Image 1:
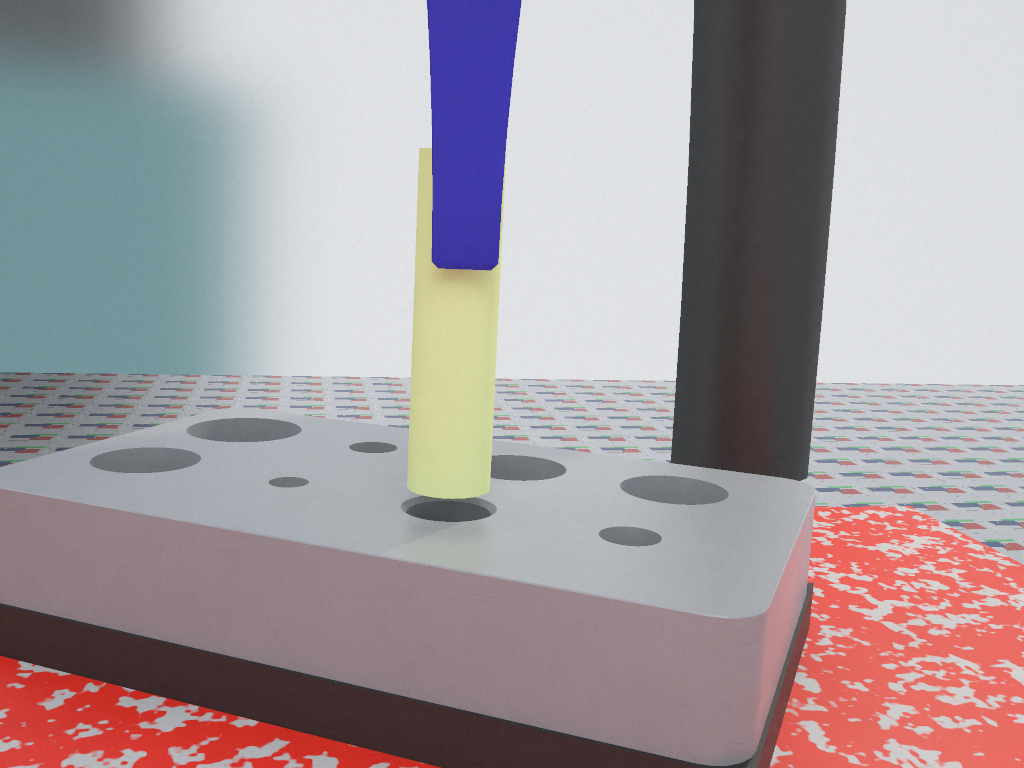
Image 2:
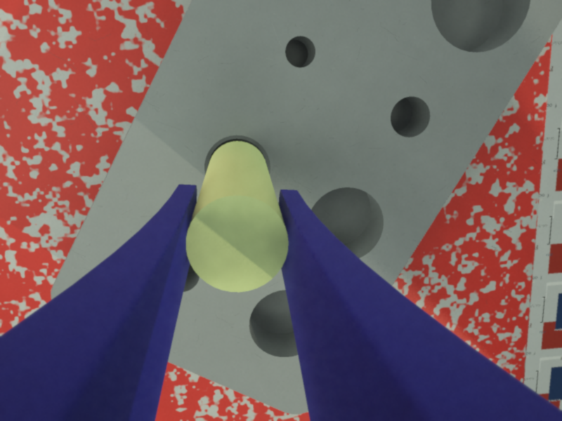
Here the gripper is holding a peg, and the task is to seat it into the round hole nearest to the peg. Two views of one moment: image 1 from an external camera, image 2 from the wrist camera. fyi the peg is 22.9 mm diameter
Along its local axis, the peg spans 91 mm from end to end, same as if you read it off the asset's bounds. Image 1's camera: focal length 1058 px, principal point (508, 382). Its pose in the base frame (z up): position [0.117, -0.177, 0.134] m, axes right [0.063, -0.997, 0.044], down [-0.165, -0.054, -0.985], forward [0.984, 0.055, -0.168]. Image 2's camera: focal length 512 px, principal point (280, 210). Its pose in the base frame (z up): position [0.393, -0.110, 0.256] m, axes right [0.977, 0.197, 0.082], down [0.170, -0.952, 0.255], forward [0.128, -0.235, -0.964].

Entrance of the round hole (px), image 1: (448, 507)
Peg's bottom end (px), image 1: (448, 487)
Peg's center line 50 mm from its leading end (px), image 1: (456, 307)
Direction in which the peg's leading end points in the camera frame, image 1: [-0.05, 0.98, 0.17]
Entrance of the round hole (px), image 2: (237, 168)
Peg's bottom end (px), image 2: (237, 170)
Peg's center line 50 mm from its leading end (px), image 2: (237, 200)
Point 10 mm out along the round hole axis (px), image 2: (237, 172)
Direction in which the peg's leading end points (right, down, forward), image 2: [-0.08, -0.26, 0.96]
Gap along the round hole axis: 5.8 mm
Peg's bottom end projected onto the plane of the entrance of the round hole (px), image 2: (237, 167)
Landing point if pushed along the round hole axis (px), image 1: (447, 507)
